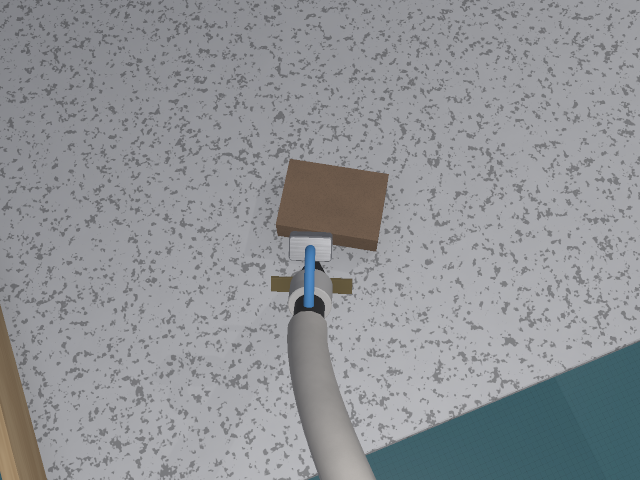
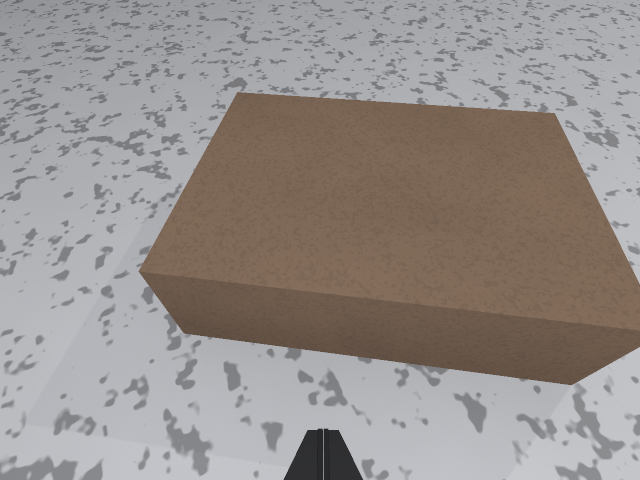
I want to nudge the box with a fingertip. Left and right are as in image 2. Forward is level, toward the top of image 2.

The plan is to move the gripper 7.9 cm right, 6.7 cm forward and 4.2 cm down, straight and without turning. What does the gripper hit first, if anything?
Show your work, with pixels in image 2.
Path of the gripper's tip: [323, 439] to [474, 308]
Height above the table: 1.4 cm to -2.8 cm
After 3.0 cm, a finger hits the table at [381, 398].
Answer: The table

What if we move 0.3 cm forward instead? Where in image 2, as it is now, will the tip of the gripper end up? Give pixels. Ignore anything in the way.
[323, 427]

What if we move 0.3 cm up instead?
[323, 437]

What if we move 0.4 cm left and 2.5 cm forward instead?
[312, 358]
